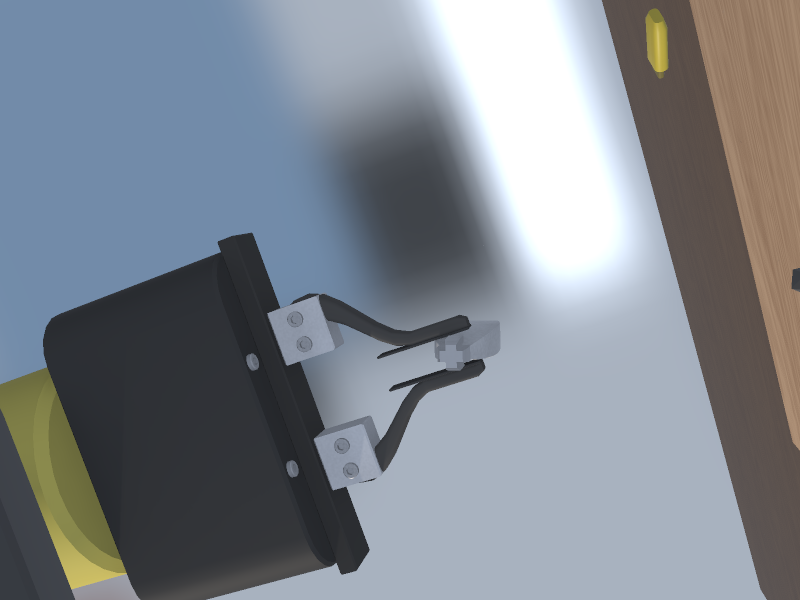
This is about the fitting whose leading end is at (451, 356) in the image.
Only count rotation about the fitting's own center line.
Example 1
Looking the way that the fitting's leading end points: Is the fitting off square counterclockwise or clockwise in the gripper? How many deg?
Counterclockwise, 18°

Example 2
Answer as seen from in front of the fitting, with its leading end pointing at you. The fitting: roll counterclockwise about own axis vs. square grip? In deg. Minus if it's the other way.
-18
